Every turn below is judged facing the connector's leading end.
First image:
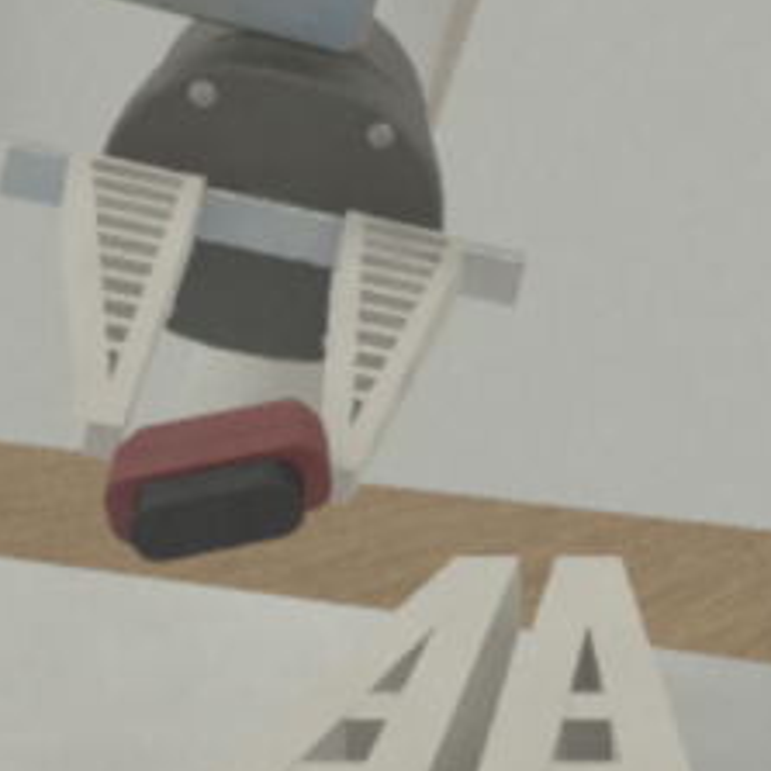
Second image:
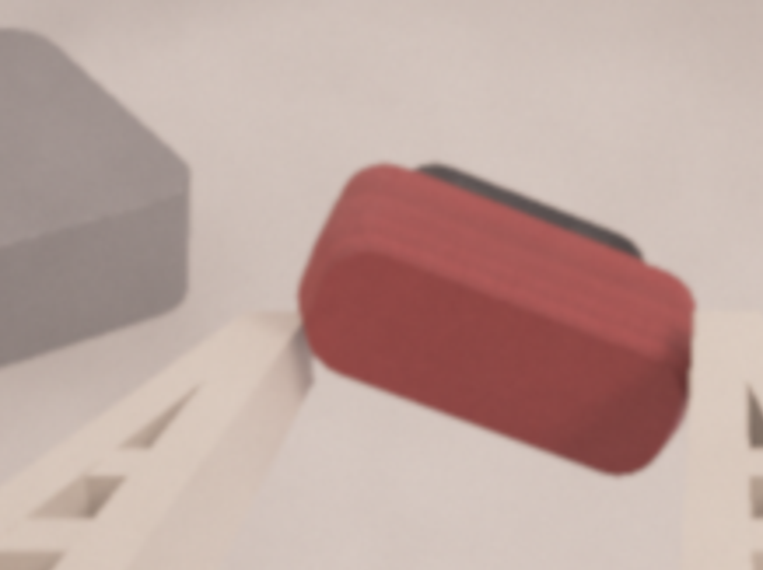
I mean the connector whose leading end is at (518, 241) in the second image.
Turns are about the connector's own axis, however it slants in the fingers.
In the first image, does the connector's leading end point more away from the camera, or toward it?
toward
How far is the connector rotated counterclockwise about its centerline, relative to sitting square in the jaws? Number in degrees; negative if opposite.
+24
